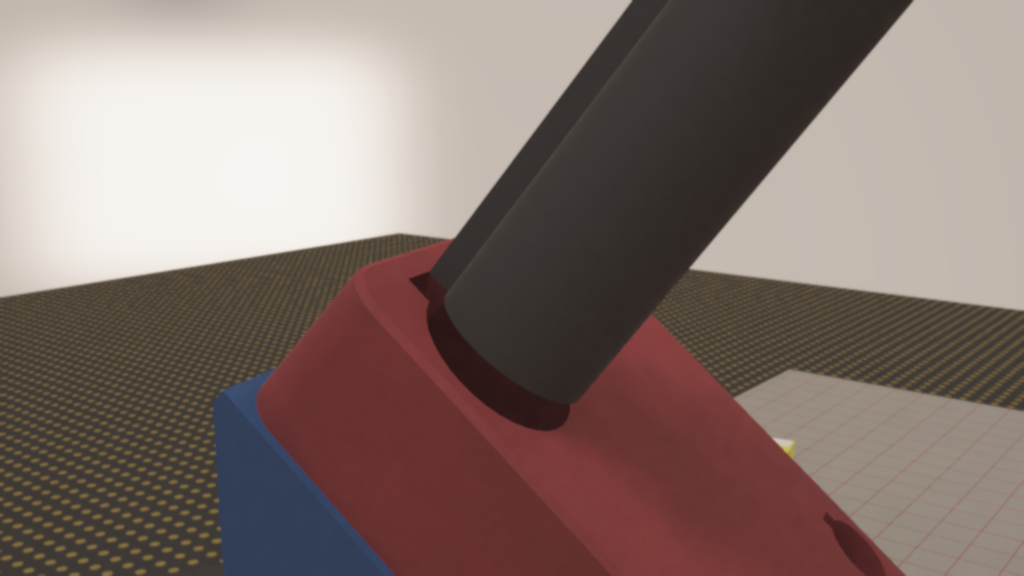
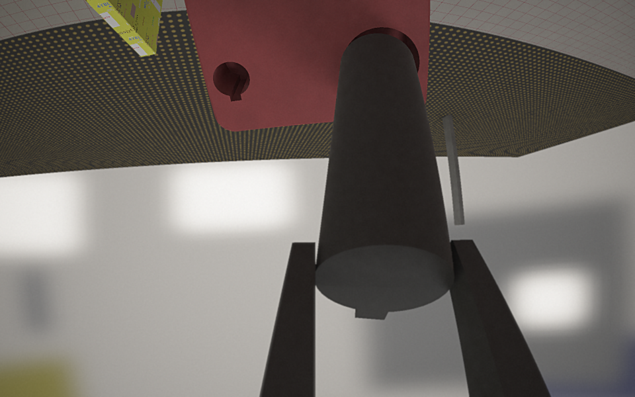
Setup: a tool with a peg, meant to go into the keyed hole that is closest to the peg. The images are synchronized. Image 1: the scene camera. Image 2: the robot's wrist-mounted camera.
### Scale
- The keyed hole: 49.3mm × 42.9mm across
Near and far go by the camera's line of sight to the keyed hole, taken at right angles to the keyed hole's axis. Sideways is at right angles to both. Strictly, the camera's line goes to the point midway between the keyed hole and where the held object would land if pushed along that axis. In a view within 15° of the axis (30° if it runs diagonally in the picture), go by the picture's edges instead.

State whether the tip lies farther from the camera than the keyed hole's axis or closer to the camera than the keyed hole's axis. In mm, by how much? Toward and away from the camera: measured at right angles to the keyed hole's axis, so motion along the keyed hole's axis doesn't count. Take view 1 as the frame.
farther, 2.7 mm

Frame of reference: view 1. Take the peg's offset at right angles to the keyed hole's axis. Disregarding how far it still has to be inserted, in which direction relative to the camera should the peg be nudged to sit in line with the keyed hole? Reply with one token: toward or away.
toward

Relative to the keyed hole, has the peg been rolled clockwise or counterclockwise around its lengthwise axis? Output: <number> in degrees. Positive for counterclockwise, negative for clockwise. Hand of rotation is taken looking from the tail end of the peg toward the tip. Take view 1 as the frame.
-8

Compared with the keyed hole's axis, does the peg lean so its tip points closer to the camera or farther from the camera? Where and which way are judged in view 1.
closer

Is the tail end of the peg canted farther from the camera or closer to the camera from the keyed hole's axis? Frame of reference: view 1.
farther

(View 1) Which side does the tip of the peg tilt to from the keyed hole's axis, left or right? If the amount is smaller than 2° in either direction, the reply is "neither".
right
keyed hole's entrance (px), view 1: (500, 358)
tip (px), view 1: (513, 345)
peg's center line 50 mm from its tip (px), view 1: (646, 179)
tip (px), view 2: (377, 67)
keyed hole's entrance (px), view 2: (381, 64)
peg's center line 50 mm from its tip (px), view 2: (380, 121)
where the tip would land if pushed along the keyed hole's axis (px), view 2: (376, 64)
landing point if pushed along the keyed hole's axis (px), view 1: (504, 355)

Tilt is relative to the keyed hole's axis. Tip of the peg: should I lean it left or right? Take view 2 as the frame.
Left.

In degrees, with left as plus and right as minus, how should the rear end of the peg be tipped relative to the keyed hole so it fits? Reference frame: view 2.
-8°
